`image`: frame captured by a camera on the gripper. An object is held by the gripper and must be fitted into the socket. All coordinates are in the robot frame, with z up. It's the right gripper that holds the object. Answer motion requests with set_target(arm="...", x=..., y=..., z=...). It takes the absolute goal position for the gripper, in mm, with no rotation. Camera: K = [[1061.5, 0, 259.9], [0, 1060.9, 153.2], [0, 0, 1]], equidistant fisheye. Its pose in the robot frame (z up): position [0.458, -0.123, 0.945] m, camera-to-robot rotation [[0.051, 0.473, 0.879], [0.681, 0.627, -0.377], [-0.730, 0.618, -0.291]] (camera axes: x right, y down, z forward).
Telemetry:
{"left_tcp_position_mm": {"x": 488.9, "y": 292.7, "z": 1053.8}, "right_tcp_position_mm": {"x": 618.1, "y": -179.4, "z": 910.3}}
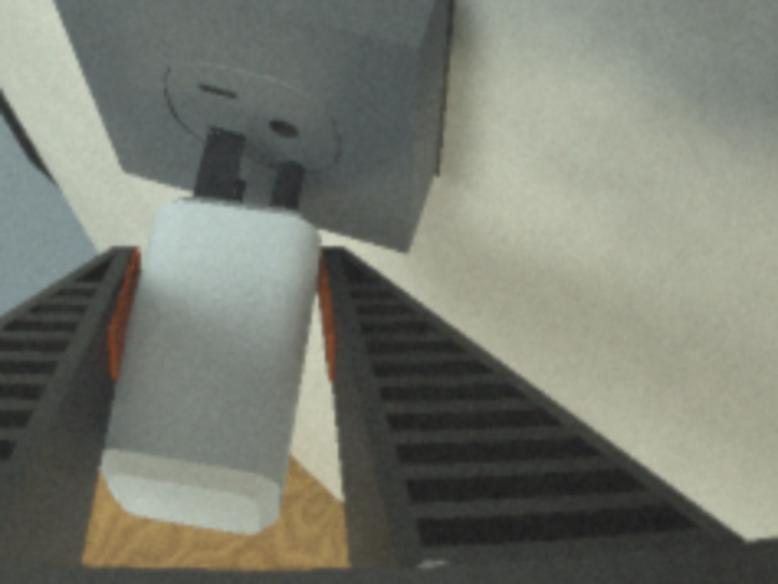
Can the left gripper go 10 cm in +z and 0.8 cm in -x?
set_target(arm="left", x=480.9, y=292.7, z=1153.8)
